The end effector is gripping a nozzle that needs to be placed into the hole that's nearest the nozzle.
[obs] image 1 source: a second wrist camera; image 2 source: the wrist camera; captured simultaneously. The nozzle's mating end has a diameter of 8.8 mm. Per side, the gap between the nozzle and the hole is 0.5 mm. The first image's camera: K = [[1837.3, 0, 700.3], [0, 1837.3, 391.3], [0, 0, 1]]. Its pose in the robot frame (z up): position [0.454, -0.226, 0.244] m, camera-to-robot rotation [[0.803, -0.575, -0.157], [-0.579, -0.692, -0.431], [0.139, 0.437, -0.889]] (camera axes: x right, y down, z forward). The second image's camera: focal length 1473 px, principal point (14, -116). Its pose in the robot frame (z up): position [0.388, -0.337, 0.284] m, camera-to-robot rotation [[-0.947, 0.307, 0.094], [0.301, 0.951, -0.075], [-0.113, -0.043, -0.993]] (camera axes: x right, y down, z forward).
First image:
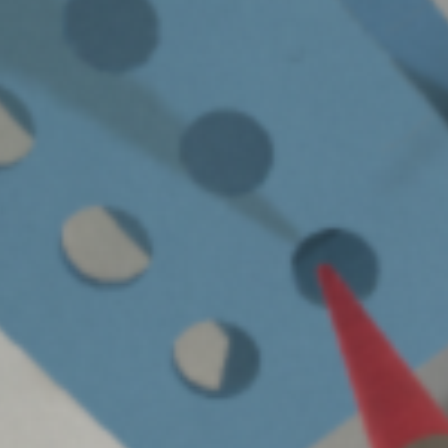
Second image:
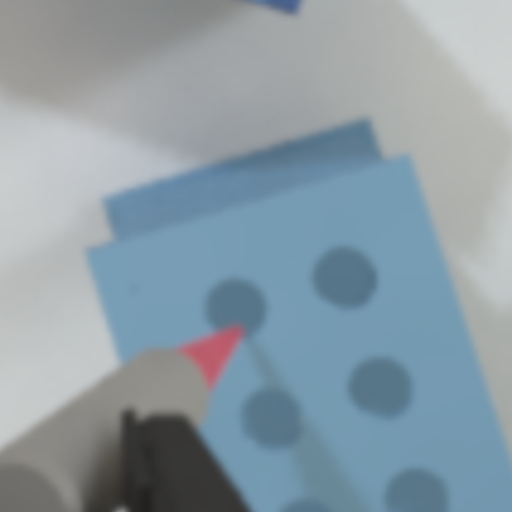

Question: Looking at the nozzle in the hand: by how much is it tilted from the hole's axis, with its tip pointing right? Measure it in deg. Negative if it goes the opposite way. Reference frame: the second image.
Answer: 12

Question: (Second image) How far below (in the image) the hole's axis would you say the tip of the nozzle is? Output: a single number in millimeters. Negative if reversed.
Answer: 2

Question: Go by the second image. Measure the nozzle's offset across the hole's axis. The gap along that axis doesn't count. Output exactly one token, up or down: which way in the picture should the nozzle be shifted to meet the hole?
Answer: up

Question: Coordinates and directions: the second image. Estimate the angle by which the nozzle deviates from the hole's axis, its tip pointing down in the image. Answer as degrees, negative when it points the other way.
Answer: 5
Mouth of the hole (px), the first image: (335, 270)
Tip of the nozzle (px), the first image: (325, 271)
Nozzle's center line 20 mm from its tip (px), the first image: (364, 347)
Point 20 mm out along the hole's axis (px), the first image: (327, 344)
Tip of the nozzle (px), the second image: (238, 331)
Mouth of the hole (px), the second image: (236, 310)
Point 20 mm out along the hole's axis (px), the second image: (241, 345)
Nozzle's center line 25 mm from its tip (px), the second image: (205, 359)
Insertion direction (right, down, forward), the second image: [0.11, 0.04, 0.99]
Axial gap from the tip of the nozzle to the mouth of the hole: 5 mm
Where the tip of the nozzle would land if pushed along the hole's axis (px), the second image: (237, 323)
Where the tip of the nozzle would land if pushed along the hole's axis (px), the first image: (326, 255)

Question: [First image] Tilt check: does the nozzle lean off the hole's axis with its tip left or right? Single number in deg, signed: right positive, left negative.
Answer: -13

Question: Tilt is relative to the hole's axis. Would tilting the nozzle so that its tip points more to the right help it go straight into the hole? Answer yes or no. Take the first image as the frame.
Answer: yes
